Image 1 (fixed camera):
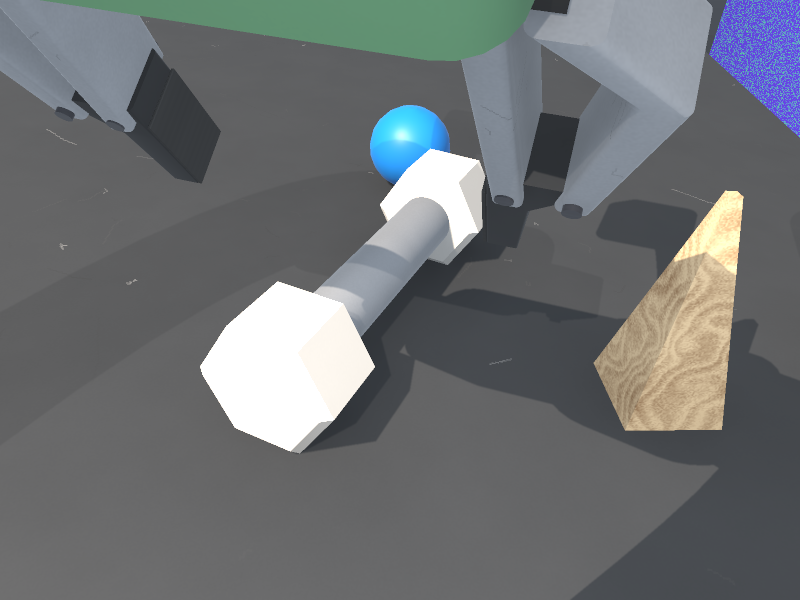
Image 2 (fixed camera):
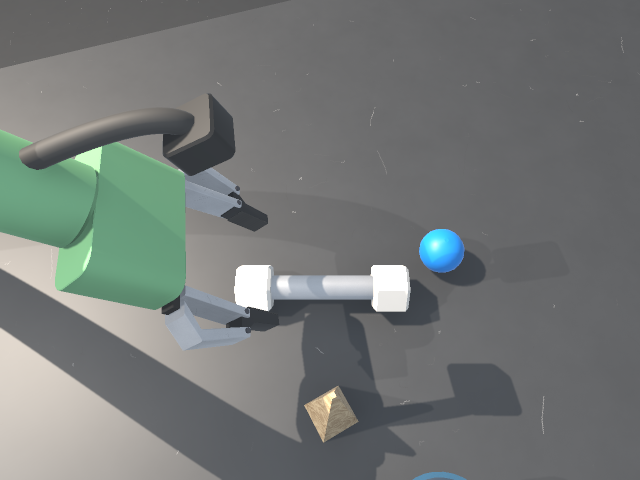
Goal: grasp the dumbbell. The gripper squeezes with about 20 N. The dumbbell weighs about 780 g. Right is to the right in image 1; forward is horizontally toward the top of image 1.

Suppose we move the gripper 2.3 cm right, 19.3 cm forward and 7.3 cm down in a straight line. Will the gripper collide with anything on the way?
Yes
